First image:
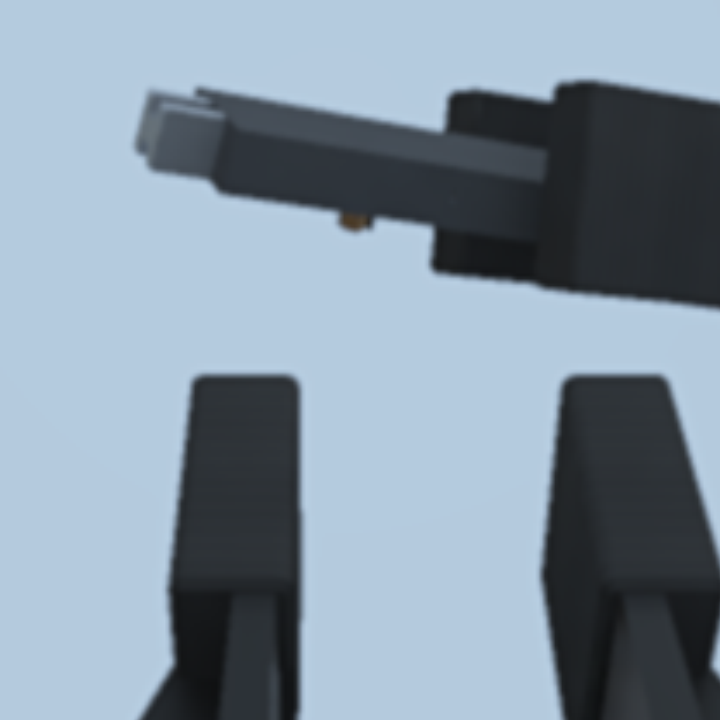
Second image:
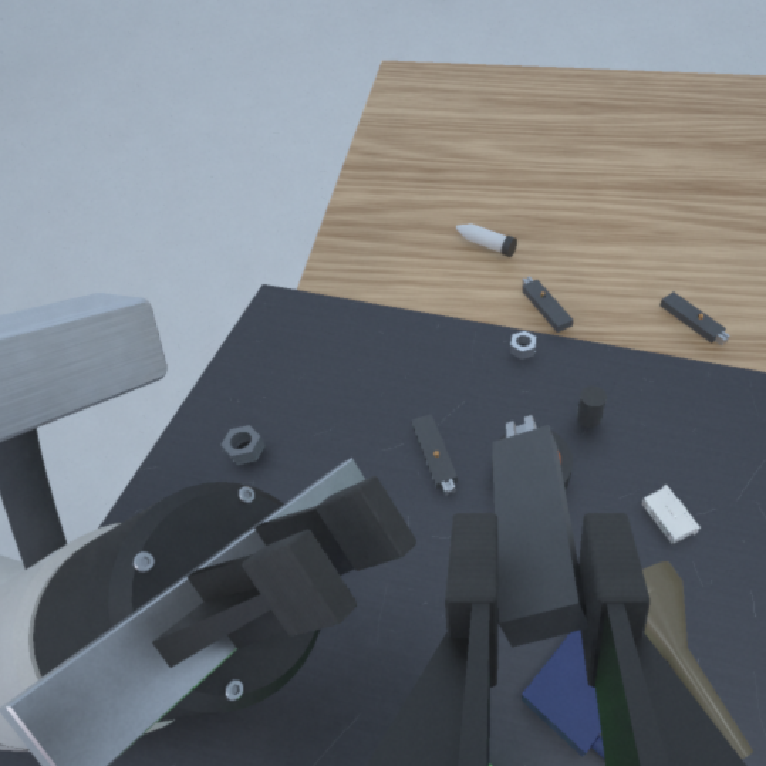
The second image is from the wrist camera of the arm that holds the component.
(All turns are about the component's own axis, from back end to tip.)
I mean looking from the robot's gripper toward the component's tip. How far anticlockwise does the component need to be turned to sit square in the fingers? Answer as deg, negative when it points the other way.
-20
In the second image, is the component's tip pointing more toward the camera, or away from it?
Away
